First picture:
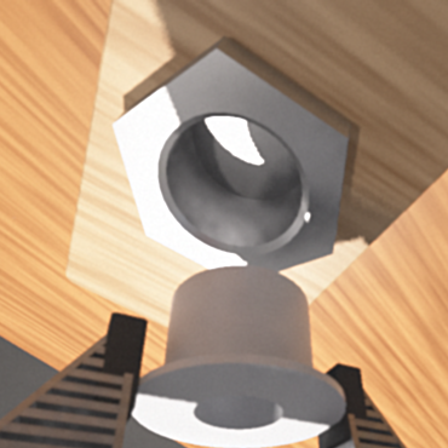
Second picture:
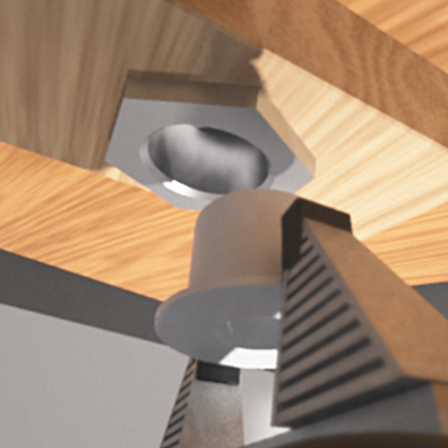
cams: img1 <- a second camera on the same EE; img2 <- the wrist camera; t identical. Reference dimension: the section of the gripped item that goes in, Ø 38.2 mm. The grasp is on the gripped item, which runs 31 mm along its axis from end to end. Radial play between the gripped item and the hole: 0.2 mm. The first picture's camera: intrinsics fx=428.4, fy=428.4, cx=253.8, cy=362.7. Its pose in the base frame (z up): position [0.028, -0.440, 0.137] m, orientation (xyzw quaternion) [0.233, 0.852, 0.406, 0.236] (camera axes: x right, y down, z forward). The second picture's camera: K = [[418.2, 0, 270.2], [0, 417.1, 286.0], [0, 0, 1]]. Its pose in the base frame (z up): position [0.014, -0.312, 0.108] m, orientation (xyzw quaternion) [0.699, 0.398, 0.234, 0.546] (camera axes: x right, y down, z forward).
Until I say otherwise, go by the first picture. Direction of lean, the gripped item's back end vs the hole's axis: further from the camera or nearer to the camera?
Further
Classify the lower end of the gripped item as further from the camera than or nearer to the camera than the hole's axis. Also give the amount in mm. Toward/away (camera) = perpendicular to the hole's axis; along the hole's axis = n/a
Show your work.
The first picture: leading end at (240, 311), hole at (231, 194)
The second picture: leading end at (262, 235), hole at (208, 169)
Let g be the gap along the axis, d the offset away from the first picture's camera, and s the offset to the right in the first picture
s ≈ 13.1 mm
In the first picture it looks 26.8 mm out along the axis: 0.6 g + 0.8 d - 0.07 s = 26.8
In the second picture it looks 14.5 mm out along the axis: 0.85 g + 0.05 d - 0.52 s = 14.5
Solving: g = 24.1 mm, d = 16.6 mm
=> 16.6 mm further
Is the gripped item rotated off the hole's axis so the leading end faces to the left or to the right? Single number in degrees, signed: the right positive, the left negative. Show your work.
Leading end at (240, 311)
30 mm back along its center line: (238, 411)
If it were straight, that would be at (211, 403)
The difference has a component of 28.5 px to the right
At about 4.11 px/mm, that's 28.5 / 4.11 = 6.9 mm
Its back end leans asin(6.9 / 30) = 13° that way, so its leading end points to the left
=> -13
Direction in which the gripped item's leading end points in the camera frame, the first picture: [0.00, -0.87, 0.49]
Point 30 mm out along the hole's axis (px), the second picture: (193, 256)
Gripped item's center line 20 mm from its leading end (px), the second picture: (261, 297)
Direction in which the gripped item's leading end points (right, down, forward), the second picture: [0.00, -0.87, 0.49]
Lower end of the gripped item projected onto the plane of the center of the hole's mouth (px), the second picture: (271, 162)
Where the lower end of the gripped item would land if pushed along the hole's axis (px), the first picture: (257, 254)
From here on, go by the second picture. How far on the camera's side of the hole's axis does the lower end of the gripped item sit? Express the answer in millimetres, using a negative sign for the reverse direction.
+10.0
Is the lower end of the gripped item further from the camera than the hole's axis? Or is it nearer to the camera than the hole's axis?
Nearer
